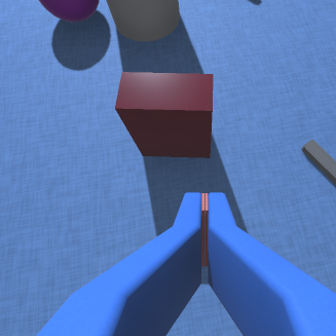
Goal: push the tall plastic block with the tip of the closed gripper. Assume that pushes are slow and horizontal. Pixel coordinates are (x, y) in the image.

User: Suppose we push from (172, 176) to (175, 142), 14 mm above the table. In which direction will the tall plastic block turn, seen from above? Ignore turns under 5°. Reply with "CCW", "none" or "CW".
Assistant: none
